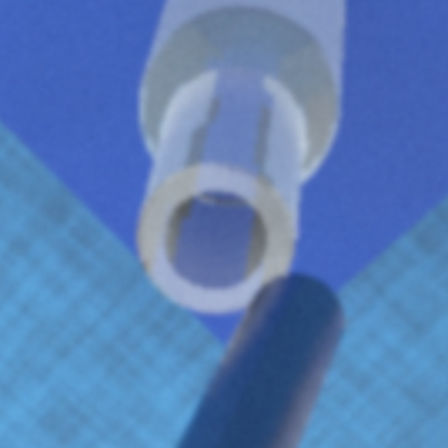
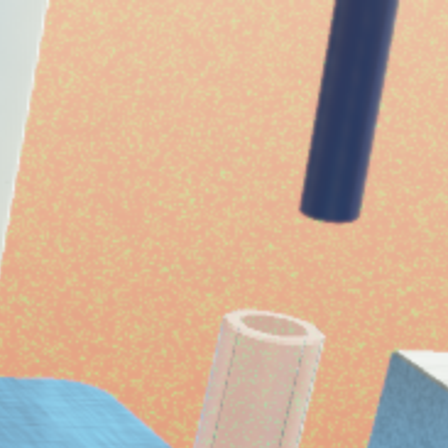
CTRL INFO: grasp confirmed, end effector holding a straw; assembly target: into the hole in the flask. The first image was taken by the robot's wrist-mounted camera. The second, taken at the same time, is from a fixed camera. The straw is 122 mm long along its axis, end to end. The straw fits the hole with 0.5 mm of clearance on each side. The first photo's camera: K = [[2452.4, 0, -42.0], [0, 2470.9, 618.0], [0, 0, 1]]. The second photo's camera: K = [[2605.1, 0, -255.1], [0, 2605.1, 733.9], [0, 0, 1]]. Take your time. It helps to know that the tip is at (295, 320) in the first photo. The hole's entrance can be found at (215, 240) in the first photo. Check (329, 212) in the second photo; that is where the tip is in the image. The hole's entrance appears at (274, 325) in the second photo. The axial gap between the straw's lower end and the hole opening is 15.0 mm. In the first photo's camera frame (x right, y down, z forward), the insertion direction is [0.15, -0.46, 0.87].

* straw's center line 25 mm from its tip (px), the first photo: (244, 433)
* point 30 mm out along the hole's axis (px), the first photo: (193, 368)
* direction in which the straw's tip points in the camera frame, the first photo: [0.27, -0.44, 0.86]
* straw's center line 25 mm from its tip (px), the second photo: (361, 30)
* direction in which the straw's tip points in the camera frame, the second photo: [-0.05, 0.85, 0.53]
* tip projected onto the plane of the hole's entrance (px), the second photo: (304, 318)
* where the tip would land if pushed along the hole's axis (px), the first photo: (300, 259)
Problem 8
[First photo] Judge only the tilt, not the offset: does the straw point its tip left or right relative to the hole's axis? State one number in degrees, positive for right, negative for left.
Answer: 7.2
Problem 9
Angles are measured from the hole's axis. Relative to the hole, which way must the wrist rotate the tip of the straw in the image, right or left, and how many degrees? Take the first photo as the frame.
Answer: Left, 7.2 degrees
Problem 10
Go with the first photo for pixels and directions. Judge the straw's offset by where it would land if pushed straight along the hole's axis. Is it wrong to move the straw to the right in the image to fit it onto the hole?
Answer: Yes
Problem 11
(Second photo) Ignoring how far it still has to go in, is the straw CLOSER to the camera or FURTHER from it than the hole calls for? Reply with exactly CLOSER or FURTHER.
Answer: FURTHER
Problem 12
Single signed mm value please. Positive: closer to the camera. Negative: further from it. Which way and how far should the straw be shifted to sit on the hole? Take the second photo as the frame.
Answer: 6.8
